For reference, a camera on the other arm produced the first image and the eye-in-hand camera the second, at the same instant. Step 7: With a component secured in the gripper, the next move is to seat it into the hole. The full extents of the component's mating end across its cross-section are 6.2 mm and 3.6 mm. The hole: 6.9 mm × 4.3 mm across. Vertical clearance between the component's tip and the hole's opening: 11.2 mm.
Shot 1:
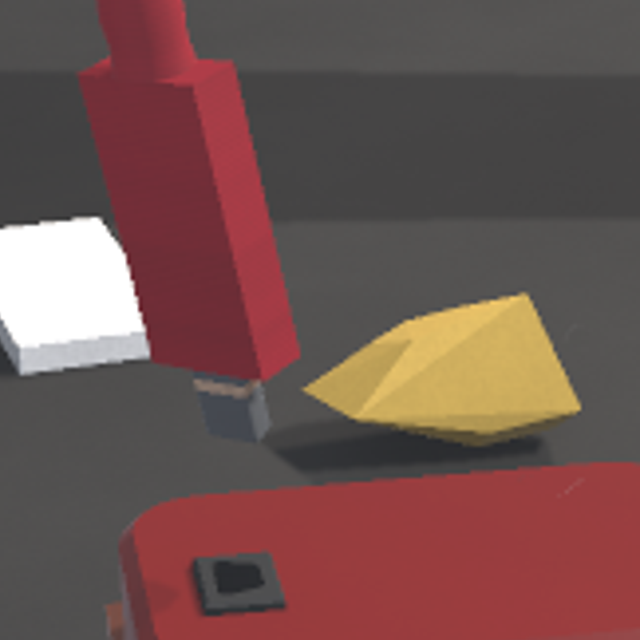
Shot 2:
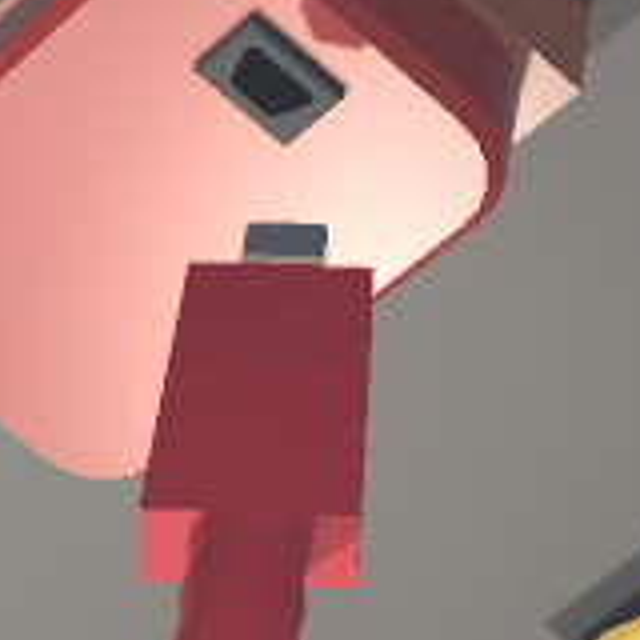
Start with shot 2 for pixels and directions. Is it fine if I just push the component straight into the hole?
Not yet. Swing the component's back end 5° left and 9° to the far side, pivoting on its tip. Twist it 42° clockwise, as seen from its back end. Move the component 5.1 mm left and 4.7 mm to the near side. Then push it straight in.

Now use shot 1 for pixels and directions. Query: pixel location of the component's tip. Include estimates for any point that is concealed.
(243, 431)

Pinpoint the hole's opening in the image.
(238, 576)

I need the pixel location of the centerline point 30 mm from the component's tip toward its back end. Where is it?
(165, 112)

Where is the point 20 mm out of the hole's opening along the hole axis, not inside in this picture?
(227, 370)

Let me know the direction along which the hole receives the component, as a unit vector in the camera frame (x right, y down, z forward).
[-0.01, 0.83, 0.56]

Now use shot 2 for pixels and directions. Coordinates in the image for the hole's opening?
(267, 86)

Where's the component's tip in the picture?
(287, 242)

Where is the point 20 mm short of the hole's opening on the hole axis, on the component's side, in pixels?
(211, 250)

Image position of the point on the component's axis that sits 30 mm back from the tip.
(254, 506)

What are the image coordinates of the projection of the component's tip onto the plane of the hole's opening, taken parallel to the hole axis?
(314, 151)

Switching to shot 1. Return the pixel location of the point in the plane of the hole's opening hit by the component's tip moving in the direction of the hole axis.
(249, 542)

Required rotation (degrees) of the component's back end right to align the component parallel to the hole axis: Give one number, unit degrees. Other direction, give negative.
10

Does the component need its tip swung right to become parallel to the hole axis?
No
